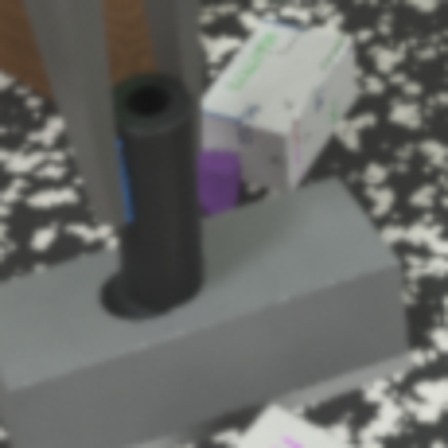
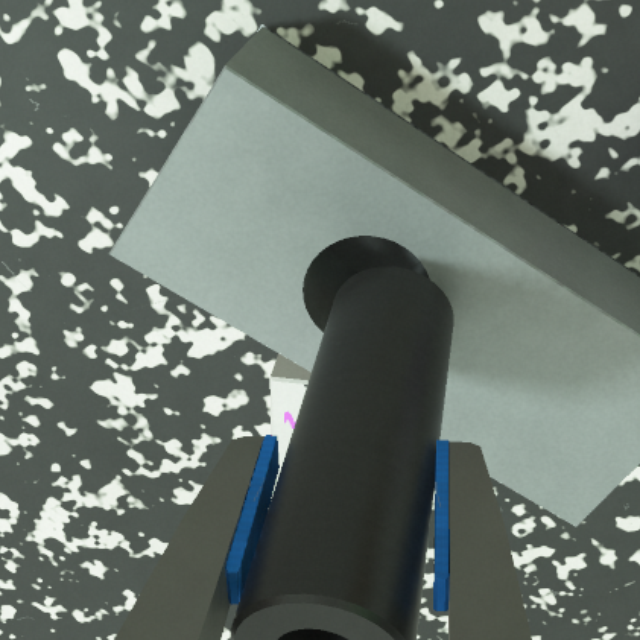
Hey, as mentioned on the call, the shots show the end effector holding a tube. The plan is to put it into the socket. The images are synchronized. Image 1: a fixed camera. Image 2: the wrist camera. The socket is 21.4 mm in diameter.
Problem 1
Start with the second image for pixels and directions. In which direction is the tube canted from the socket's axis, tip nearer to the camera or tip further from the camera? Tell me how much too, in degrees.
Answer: Nearer, 9°
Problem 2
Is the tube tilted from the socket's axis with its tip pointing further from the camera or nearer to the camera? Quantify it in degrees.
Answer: Nearer, 9°
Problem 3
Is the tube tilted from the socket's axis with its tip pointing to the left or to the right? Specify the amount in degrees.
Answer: Right, 3°
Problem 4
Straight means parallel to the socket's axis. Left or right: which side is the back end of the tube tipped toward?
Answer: Left
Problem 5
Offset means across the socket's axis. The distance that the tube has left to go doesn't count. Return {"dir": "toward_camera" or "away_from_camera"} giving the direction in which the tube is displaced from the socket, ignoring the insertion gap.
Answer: {"dir": "away_from_camera"}
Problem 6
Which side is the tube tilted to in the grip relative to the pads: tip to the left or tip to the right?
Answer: Right
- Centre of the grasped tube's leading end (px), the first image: (162, 278)
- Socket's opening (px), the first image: (143, 291)
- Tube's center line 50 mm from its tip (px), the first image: (150, 124)
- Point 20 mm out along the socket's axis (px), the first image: (131, 224)
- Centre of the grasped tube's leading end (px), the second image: (393, 316)
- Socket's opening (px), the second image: (367, 294)
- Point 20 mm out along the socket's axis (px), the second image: (355, 363)
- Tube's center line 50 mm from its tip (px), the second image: (333, 596)
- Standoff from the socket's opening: 0.2 cm
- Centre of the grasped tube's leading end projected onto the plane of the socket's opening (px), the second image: (393, 310)
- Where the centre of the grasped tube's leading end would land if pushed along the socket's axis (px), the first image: (163, 284)
